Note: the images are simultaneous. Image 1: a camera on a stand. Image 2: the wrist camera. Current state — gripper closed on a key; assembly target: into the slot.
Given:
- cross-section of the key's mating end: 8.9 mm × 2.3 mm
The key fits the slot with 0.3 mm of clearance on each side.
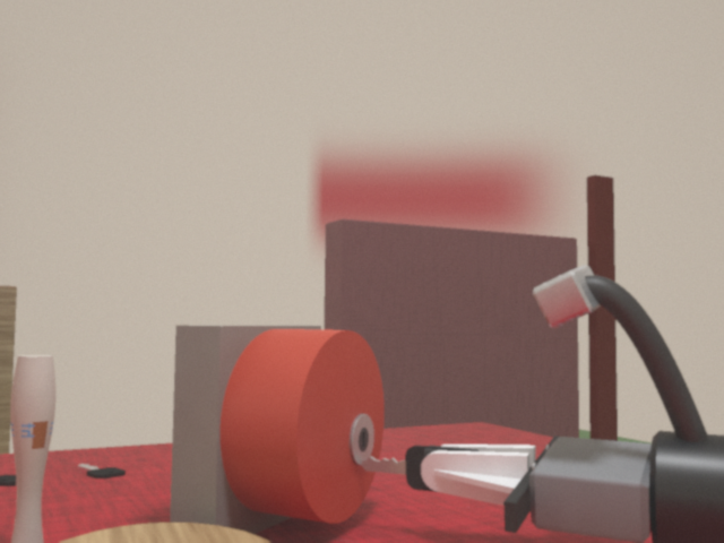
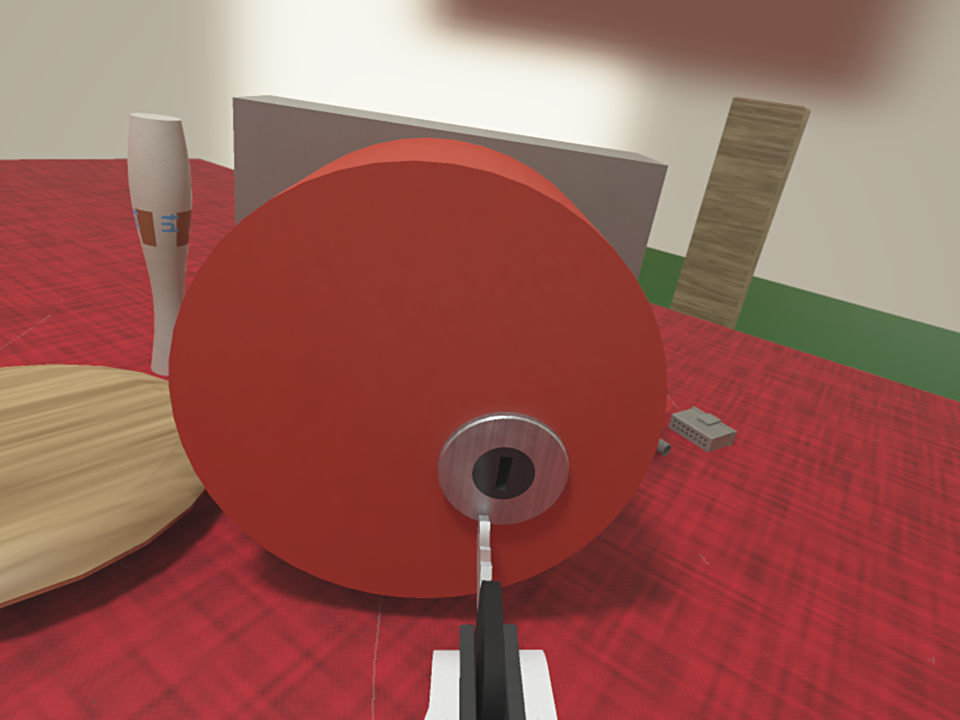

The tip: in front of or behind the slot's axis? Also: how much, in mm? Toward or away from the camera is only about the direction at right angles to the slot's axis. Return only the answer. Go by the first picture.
0.2 mm in front
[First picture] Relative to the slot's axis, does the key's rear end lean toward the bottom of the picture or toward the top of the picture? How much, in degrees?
1 deg up
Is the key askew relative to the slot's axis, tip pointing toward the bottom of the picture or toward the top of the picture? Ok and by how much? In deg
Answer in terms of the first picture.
1 deg down
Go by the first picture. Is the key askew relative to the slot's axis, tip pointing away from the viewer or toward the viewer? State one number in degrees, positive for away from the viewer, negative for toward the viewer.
2
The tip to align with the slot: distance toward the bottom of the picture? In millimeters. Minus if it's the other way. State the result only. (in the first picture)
-13.9
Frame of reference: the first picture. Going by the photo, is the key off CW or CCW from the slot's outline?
It's off 3° CCW.
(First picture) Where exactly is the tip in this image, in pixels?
(362, 462)
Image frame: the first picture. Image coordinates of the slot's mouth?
(363, 439)
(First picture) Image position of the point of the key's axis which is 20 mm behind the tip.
(392, 465)
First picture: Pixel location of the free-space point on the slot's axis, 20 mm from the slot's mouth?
(393, 442)
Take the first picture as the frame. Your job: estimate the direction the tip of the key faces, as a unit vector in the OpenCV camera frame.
[-0.88, 0.05, 0.47]
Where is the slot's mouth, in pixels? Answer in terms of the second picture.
(503, 473)
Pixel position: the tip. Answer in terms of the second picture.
(483, 519)
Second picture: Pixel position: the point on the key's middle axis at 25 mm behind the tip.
(484, 598)
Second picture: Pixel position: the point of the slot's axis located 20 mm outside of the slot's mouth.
(509, 531)
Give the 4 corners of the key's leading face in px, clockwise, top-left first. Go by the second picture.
(478, 515), (488, 515), (487, 524), (477, 523)
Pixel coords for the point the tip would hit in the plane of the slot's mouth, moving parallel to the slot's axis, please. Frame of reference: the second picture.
(482, 517)
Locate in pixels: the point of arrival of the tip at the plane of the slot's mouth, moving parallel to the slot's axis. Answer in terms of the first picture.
(361, 462)
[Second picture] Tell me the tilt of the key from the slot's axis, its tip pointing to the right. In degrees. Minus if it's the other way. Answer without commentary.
1
